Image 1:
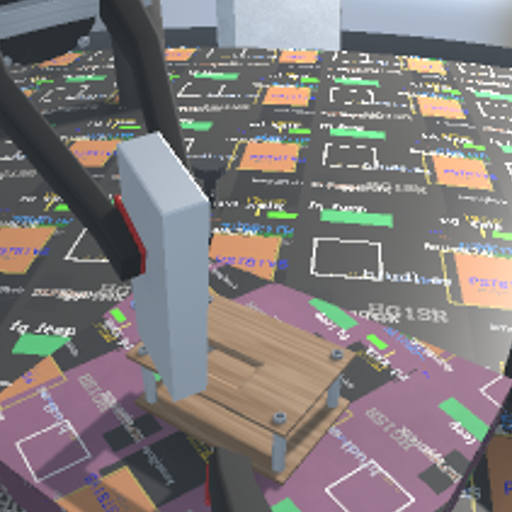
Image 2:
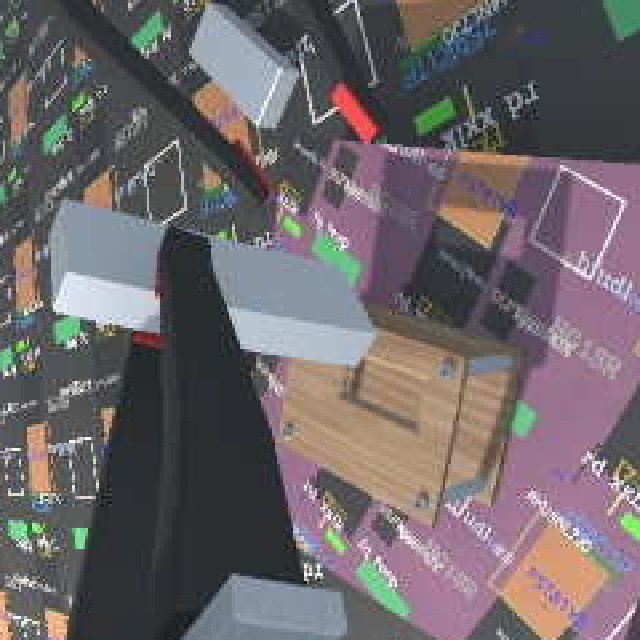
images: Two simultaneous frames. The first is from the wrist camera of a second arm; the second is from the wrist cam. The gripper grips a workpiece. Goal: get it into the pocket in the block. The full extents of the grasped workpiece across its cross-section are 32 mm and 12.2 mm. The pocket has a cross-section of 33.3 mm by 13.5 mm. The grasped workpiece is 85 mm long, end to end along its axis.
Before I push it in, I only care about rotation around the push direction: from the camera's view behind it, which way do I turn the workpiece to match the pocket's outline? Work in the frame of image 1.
Counterclockwise
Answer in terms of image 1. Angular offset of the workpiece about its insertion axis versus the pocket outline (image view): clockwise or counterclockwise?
clockwise
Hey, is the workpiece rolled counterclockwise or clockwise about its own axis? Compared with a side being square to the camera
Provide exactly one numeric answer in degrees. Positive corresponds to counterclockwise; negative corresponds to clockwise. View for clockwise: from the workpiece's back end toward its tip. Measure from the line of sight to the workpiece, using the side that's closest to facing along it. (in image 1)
21
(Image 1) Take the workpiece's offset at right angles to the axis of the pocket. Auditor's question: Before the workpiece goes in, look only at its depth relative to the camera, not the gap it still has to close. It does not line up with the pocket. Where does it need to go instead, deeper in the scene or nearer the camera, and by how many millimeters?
Deeper in the scene, 18.0 mm
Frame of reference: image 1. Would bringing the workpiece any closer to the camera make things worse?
Yes
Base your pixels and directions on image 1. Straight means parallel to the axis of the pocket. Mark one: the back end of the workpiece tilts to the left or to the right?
right
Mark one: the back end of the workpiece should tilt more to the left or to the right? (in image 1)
left
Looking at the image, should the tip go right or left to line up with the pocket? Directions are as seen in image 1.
Right
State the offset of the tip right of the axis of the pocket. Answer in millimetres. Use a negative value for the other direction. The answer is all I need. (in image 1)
-15.4
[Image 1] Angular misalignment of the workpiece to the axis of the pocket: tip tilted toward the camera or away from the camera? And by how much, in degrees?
Away, 14 degrees
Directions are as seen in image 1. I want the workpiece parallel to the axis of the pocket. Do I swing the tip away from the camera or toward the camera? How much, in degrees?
Toward, 14 degrees
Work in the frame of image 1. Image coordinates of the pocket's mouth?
x=213, y=358
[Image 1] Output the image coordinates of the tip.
x=171, y=361
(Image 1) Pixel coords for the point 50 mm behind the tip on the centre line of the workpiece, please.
x=165, y=263
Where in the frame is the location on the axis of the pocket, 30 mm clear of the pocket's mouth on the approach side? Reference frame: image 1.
x=208, y=295
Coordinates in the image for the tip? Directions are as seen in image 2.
x=349, y=314
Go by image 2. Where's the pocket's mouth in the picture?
x=379, y=387
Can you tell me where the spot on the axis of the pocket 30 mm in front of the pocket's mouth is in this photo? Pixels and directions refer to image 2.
x=302, y=398
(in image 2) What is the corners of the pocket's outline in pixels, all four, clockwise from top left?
x=346, y=352, x=423, y=381, x=415, y=425, x=340, y=392
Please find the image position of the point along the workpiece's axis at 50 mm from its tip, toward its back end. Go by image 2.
x=187, y=282
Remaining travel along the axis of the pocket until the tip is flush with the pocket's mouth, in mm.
16.4 mm
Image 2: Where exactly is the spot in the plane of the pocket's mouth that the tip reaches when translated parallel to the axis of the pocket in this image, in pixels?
x=389, y=311
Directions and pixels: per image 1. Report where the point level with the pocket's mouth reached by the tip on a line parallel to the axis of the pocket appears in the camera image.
x=175, y=394
